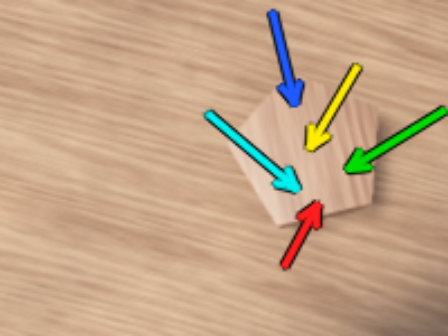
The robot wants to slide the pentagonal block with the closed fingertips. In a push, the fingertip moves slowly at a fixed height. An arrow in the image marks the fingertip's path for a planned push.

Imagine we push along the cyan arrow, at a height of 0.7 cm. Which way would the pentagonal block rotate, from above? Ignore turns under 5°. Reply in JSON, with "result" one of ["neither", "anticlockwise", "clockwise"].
{"result": "anticlockwise"}
